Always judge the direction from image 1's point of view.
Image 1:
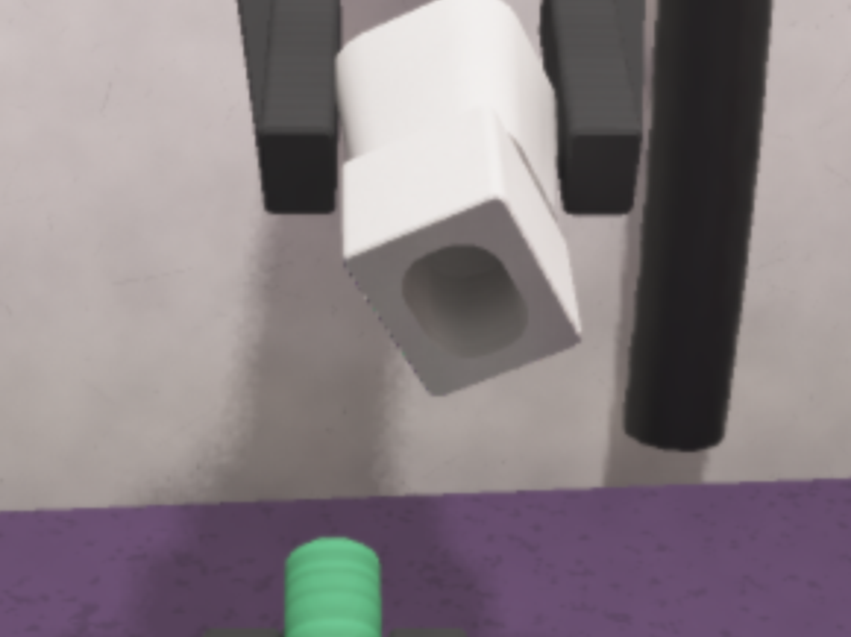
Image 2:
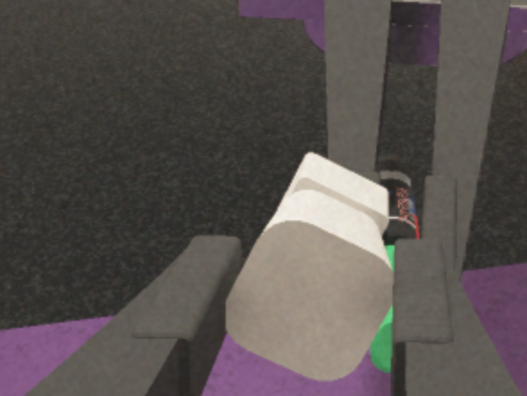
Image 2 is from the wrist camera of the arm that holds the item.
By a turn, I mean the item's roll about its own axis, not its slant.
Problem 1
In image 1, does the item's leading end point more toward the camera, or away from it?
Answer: toward
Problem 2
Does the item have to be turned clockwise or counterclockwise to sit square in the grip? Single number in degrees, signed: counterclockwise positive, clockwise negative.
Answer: -27
